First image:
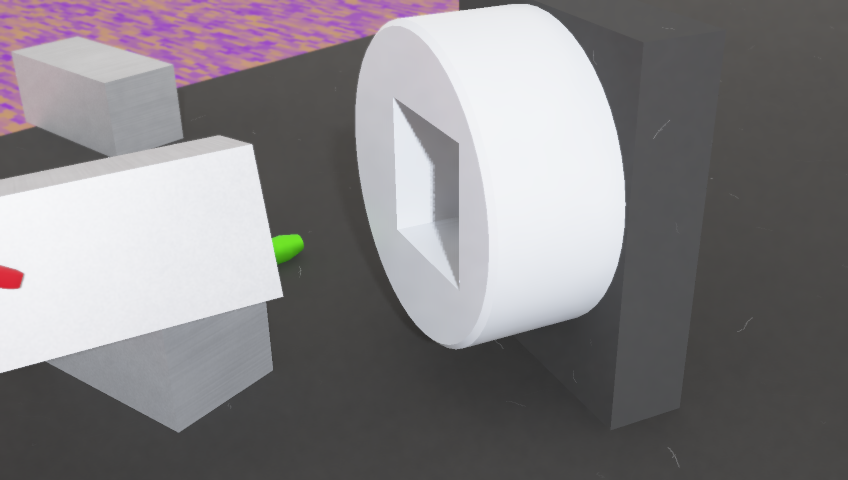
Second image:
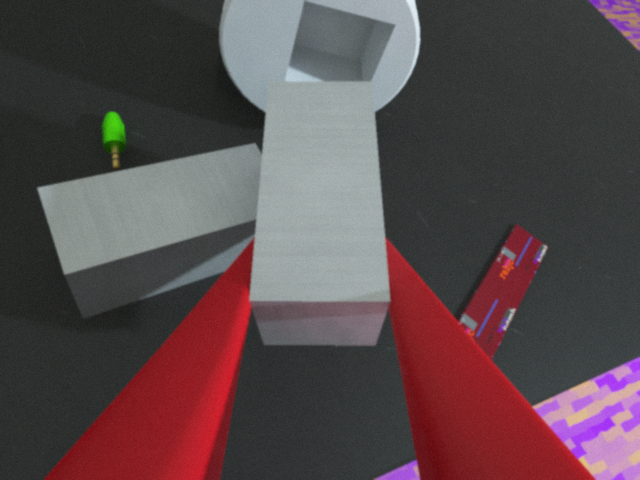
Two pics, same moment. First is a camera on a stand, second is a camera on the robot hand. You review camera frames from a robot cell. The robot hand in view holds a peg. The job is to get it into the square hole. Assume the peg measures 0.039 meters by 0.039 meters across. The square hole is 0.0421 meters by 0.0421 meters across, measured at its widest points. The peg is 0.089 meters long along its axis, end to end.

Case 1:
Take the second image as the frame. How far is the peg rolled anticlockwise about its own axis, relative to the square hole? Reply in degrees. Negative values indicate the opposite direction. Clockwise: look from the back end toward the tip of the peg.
+15
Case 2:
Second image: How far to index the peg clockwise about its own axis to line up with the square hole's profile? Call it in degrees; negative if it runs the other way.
+15
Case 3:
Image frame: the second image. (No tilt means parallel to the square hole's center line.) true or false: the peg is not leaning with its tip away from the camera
true
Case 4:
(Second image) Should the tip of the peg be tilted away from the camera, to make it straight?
Yes
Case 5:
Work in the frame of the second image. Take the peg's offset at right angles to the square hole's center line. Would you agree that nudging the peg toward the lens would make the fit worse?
Yes
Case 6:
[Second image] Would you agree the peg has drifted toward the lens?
Yes
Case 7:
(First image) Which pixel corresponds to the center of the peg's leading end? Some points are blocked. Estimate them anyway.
(249, 211)
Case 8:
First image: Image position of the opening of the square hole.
(425, 190)
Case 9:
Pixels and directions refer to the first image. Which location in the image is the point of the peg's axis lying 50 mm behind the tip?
(53, 257)
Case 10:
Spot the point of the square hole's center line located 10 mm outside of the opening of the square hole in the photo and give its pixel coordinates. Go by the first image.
(391, 197)
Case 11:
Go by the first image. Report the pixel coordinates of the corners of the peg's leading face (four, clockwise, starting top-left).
(219, 135), (252, 144), (283, 296), (247, 268)
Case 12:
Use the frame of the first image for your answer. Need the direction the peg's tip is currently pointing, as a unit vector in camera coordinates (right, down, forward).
[0.90, -0.24, 0.36]
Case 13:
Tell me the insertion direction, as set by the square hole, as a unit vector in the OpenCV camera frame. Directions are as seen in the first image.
[0.91, -0.20, 0.37]
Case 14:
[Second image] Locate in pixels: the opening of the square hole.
(337, 54)
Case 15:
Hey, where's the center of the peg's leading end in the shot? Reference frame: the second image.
(320, 119)
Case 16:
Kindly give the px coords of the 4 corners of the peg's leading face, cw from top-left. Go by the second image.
(268, 81), (372, 81), (363, 151), (277, 151)
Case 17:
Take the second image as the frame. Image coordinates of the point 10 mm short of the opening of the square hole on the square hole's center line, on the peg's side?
(337, 67)
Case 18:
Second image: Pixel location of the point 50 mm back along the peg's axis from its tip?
(320, 220)
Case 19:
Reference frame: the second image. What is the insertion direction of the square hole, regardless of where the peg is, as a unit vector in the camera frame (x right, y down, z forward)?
[0.00, -0.84, 0.54]
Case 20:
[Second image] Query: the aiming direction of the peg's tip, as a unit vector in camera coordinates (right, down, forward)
[0.00, -0.86, 0.51]
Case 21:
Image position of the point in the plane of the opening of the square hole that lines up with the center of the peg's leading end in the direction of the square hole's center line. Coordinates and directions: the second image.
(320, 49)
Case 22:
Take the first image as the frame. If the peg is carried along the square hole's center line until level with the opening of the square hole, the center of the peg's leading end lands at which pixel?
(412, 179)
